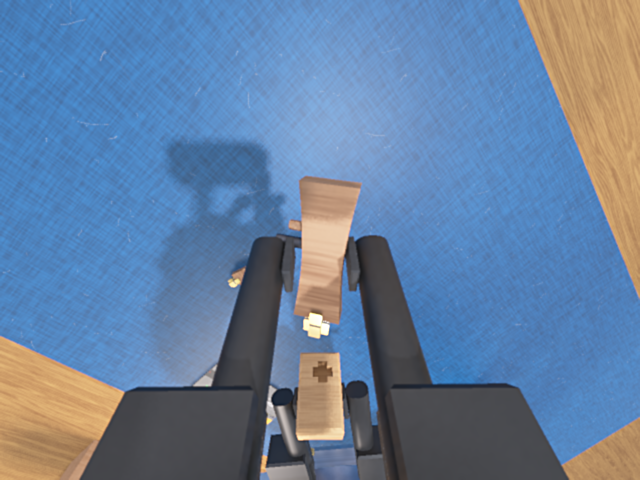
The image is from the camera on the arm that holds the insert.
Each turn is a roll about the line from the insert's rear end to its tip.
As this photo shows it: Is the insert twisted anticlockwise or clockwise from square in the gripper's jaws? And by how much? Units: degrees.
clockwise, 13 degrees
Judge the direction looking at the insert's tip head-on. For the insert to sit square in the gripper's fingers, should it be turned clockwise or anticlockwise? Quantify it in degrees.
clockwise, 13 degrees
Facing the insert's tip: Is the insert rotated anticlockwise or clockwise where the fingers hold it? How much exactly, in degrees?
anticlockwise, 13 degrees
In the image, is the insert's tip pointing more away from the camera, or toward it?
away
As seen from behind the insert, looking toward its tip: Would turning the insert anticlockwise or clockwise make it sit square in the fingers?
anticlockwise
